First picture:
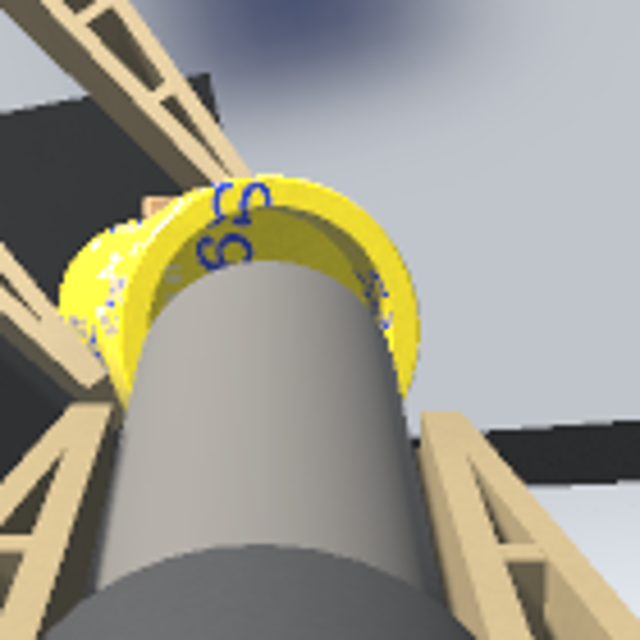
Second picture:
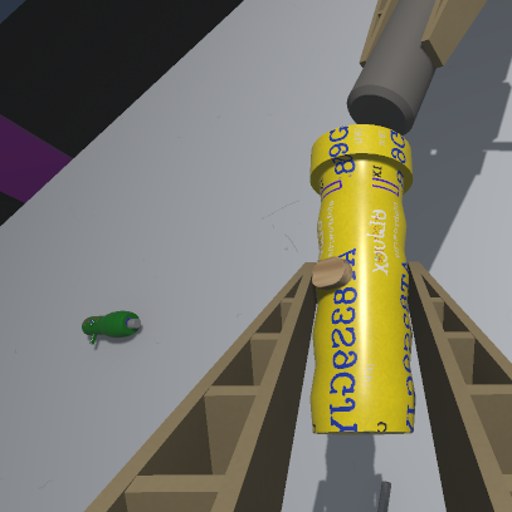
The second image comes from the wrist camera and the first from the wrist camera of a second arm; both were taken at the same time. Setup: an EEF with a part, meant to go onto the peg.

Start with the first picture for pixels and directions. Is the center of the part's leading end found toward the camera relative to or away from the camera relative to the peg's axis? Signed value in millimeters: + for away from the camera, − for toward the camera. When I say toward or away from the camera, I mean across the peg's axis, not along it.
+0.7
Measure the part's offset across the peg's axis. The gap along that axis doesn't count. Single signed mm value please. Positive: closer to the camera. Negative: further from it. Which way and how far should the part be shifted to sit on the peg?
0.7
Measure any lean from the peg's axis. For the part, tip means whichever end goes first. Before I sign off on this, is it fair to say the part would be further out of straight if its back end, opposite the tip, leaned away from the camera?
Yes
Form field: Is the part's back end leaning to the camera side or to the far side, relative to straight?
The back end leans 16° to the far side.
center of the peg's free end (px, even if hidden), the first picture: (266,378)
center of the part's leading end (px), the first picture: (272,331)
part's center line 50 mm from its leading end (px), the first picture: (176,316)
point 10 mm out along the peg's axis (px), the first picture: (266,341)
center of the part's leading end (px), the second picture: (361,154)
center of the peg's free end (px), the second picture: (377,117)
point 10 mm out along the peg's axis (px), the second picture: (367,140)
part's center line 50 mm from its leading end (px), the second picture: (362,318)
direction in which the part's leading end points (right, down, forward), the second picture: [0.00, -0.90, 0.44]
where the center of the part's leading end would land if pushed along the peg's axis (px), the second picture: (377,119)
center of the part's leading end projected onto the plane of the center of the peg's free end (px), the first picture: (272,385)
